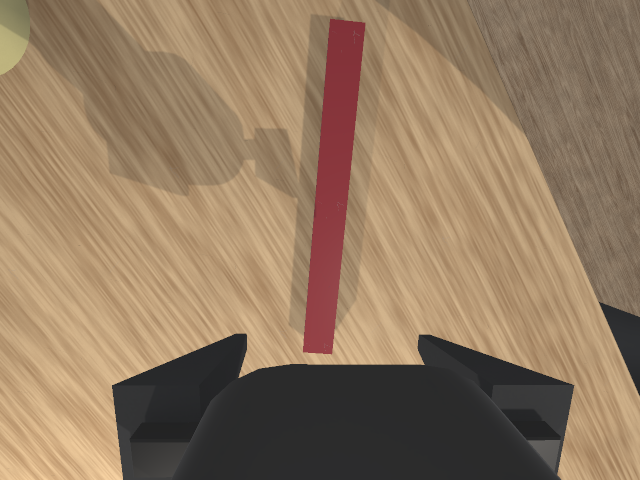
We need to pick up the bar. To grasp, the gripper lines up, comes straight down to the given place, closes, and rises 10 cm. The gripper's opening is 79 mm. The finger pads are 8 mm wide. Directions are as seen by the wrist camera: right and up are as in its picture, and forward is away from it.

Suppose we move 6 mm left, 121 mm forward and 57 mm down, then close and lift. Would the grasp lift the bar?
No.

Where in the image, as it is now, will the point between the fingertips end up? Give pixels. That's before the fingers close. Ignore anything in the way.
(319, 353)

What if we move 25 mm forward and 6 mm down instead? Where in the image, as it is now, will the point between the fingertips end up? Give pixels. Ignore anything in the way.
(331, 335)

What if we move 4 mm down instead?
(333, 350)

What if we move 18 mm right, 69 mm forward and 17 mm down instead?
(353, 329)

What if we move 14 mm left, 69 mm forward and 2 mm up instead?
(308, 302)

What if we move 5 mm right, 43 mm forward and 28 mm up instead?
(337, 270)

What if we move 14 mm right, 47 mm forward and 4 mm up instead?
(351, 306)

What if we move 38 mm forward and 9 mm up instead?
(330, 302)
